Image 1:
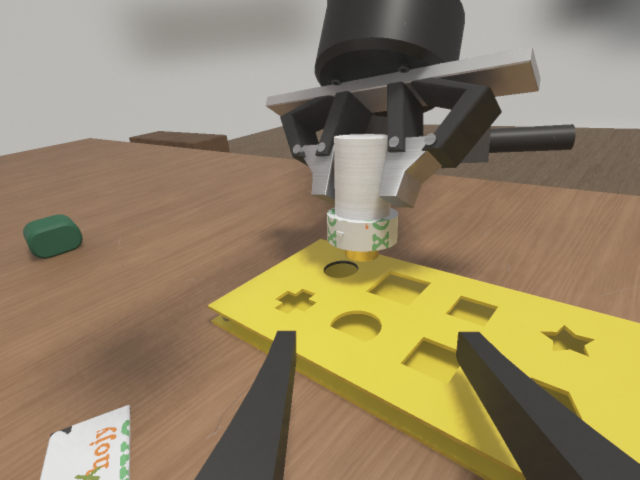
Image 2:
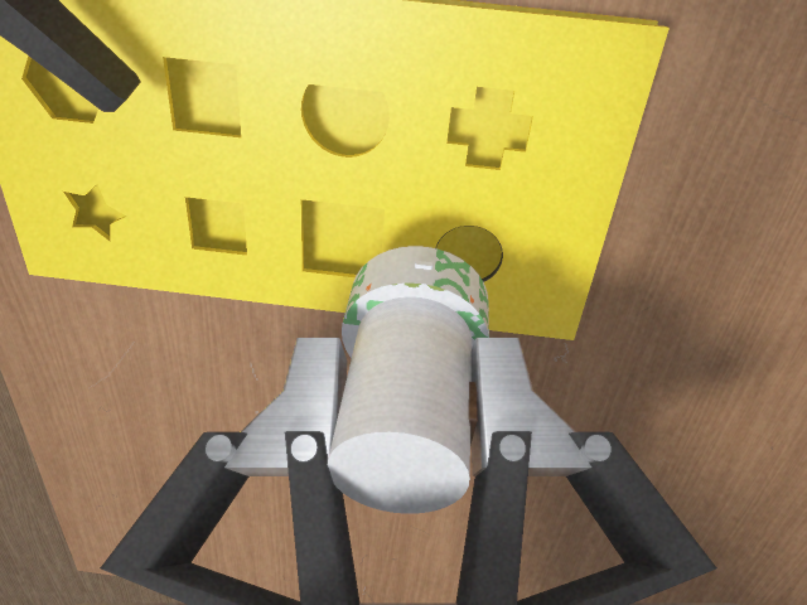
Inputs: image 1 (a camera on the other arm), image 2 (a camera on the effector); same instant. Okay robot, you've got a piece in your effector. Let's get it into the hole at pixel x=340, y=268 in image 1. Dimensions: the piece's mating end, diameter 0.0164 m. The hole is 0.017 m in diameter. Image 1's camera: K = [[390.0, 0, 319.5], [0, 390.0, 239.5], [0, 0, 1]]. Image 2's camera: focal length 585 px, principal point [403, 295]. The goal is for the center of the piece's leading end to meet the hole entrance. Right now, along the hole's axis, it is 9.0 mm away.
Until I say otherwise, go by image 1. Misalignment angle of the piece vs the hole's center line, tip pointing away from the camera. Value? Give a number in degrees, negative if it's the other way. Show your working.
If it were straight, the piece would be seen about 62° from end-on
It's seen about 68° from end-on
Its rear end leans 68 - 62 = 6° farther from the camera, so its tip points closer to the camera
Answer: -6

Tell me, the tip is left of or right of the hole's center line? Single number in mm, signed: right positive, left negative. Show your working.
Tip at [361, 255], hole at [340, 268]
Gap along the axis ≈ 9.0 mm
Pushed straight in, it lands at [362, 271]
Its miss has a component of 21.9 px right
Scale that way ≈ 2.03 px/mm
Offset = 21.9 / 2.03 = 10.8 mm
Answer: 10.8

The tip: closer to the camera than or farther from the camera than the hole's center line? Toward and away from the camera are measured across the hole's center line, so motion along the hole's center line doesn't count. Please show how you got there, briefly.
Image 1: tip at [361, 255], hole at [340, 268]
Image 2: tip at [421, 280], hole at [468, 256]
Let g be the gap along the axis, d the offset away from image 1's camera, and s the offset to the right in image 1
s ≈ 10.8 mm
In image 1 it looks 5.6 mm out along the axis: 0.87 g + 0.49 d - 0.02 s = 5.6
In image 2 it looks -11.4 mm across the axis (right is positive): 0.51 d - 0.86 s = -11.4
Solving: g = 9.0 mm, d = -4.1 mm
Answer: closer
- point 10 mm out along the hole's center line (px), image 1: [339, 251]
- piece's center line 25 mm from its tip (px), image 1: [362, 204]
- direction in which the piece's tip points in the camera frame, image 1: [0.02, 0.94, 0.33]
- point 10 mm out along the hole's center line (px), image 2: [468, 276]
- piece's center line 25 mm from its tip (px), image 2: [412, 353]
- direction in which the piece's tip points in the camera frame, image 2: [0.10, -0.64, 0.76]
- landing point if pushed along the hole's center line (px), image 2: [424, 262]
